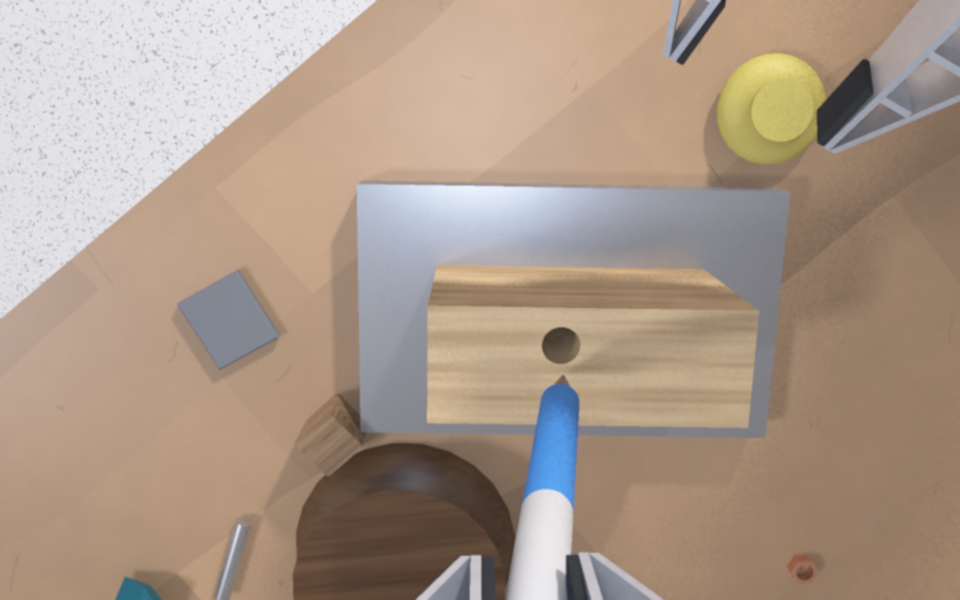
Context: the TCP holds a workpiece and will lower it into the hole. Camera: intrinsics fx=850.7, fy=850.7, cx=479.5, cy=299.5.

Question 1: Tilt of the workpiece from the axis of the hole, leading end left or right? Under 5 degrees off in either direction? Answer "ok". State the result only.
Right
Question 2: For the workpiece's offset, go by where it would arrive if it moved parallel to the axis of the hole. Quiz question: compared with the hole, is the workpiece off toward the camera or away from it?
Away from it
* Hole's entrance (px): (561, 345)
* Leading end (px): (563, 376)
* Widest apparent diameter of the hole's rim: 39 px
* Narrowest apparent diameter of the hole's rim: 37 px
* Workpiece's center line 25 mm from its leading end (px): (559, 410)
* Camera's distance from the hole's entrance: 24.1 cm
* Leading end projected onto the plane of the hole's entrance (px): (562, 373)
